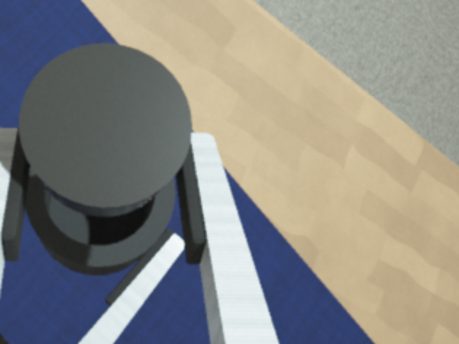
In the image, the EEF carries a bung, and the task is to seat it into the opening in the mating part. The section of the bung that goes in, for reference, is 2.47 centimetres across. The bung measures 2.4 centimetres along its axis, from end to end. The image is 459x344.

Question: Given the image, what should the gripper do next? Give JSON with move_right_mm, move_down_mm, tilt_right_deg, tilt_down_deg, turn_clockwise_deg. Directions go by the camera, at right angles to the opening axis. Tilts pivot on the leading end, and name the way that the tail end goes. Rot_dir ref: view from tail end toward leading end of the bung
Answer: {"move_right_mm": 0.1, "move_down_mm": 0.3, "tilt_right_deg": 0, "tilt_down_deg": 0, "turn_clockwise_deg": 0}
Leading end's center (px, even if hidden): x=101, y=163
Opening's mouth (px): x=99, y=188
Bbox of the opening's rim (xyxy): [43, 135, 155, 245]
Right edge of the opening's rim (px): x=155, y=189
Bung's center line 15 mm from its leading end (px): x=104, y=139
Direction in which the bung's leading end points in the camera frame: [-0.04, 0.31, 0.95]
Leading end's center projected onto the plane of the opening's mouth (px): x=99, y=187
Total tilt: 0°
